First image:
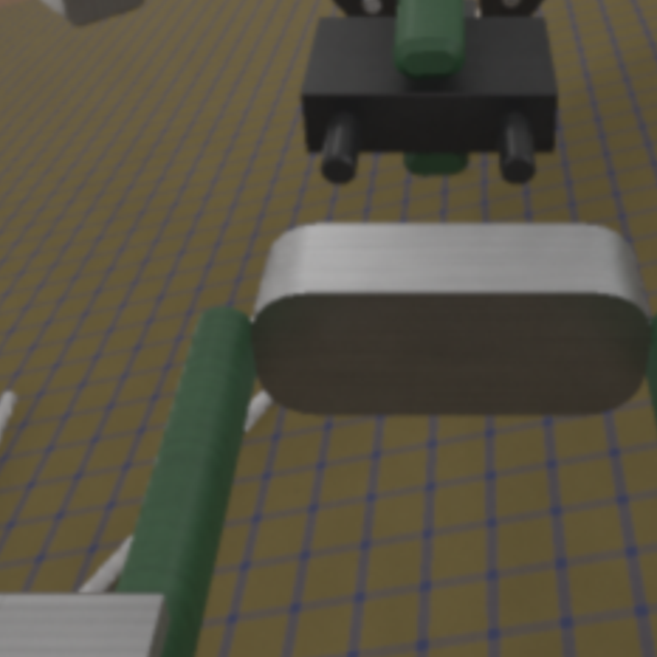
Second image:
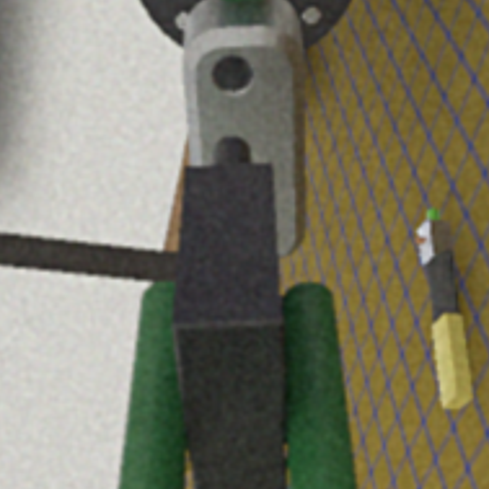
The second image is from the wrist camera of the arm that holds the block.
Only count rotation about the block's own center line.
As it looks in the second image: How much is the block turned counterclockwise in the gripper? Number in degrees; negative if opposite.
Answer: +3

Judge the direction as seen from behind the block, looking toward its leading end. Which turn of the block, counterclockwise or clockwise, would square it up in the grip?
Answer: clockwise

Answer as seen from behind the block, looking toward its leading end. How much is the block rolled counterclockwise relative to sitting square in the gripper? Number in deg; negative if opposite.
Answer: +3
